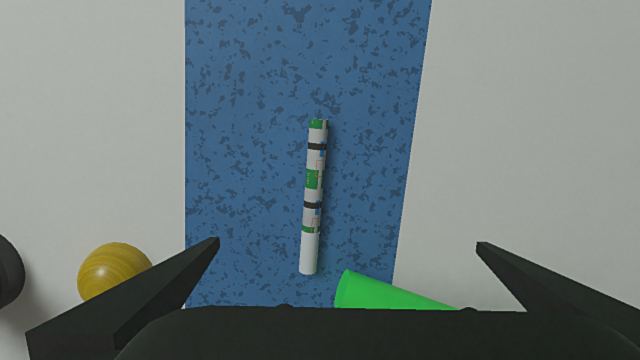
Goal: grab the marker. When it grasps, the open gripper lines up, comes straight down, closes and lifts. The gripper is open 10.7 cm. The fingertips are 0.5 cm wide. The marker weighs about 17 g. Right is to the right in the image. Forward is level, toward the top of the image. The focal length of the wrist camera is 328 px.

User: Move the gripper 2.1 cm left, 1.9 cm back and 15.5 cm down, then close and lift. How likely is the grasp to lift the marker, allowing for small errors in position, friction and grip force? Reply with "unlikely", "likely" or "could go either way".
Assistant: likely

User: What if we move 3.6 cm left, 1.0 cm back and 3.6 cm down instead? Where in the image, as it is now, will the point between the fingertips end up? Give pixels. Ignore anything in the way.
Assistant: (275, 235)

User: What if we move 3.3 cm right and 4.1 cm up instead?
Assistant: (467, 299)

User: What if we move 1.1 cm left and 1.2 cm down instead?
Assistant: (321, 233)

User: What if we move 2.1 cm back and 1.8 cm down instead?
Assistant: (344, 270)

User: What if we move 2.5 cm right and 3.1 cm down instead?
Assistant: (392, 220)

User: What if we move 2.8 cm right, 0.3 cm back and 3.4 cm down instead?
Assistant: (396, 224)

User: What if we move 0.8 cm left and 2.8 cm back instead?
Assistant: (326, 303)

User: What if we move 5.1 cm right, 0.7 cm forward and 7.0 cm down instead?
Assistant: (422, 189)
